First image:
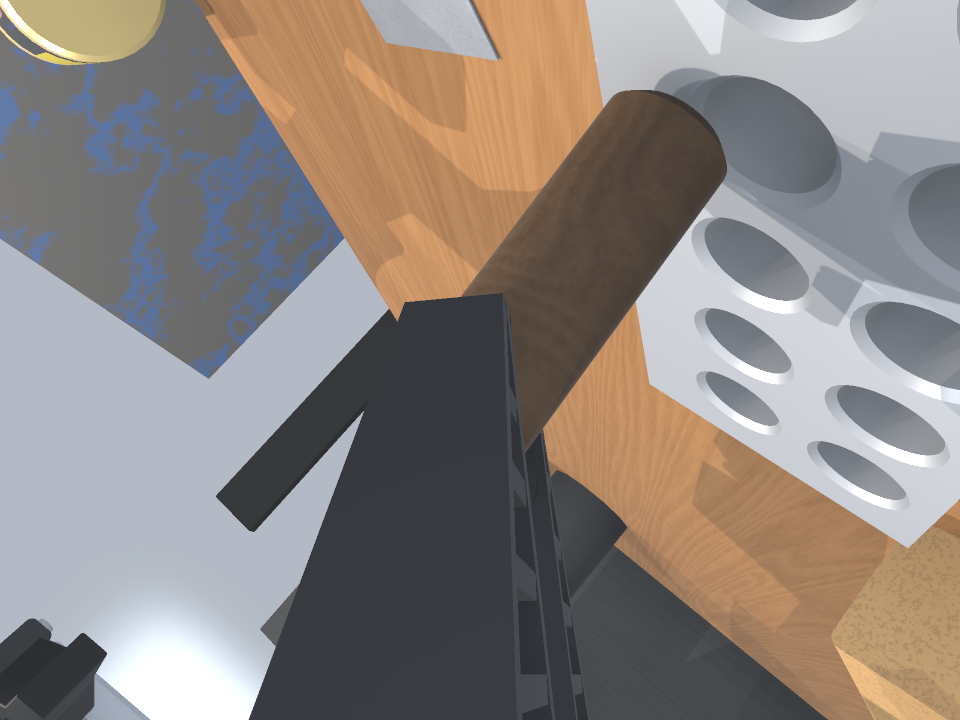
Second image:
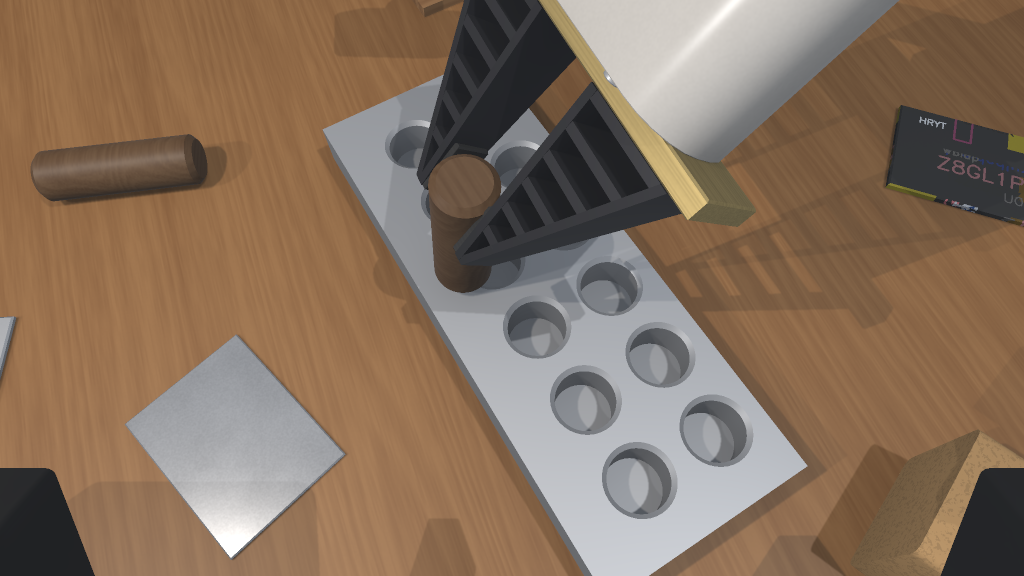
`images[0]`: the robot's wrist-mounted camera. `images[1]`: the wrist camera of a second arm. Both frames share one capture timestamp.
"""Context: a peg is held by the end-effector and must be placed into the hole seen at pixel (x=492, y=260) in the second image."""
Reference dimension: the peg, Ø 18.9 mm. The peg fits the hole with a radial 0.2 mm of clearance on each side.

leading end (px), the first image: (673, 130)
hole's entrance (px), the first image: (759, 146)
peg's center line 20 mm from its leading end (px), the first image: (588, 245)
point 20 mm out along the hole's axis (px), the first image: (667, 255)
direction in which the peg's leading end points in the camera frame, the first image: [0.60, -0.80, 0.09]
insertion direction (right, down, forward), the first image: [0.65, -0.74, 0.18]
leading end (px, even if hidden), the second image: (462, 268)
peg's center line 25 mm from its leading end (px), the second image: (463, 236)
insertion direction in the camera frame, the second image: [0.00, 0.44, 0.90]
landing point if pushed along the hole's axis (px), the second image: (463, 273)
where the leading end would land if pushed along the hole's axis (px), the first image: (688, 113)
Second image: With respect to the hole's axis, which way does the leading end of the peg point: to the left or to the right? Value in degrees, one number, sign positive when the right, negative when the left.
-4
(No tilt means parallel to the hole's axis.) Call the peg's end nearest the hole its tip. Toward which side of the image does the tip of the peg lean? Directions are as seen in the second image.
Left
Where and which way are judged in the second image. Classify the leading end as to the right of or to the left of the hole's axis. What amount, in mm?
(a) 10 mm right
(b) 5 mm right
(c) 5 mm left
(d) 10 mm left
d
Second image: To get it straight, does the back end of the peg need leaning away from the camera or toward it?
Away from the camera
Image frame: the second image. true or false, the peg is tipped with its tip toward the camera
false
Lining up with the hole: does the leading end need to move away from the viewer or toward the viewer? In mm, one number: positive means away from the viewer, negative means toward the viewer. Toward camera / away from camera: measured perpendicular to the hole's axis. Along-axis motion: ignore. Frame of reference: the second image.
4
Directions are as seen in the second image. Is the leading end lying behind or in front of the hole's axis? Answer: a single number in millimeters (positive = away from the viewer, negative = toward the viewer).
-4
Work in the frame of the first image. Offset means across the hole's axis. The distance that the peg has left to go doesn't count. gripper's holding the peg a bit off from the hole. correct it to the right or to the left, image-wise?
to the right
